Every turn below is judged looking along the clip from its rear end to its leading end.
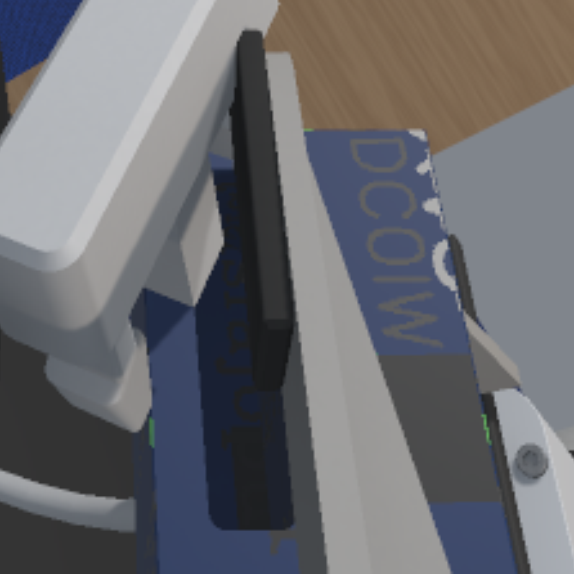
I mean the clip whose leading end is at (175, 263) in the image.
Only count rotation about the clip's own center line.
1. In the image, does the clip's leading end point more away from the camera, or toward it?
Away
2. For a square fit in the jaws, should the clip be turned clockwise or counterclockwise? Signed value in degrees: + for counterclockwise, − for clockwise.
+27.1
